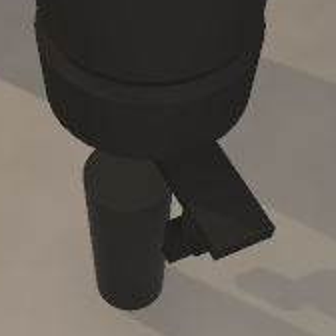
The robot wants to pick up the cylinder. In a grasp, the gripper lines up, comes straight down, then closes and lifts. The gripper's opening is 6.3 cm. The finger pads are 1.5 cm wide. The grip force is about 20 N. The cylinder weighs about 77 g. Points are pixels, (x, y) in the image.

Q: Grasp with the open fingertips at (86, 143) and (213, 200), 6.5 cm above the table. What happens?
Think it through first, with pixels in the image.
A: Way in: clear.
The fingers overlap it by 2.4 cm from their tips.
They meet a corner or a slope.
That's too steep for friction to hold.
Answer: It slips out as the fingers close.
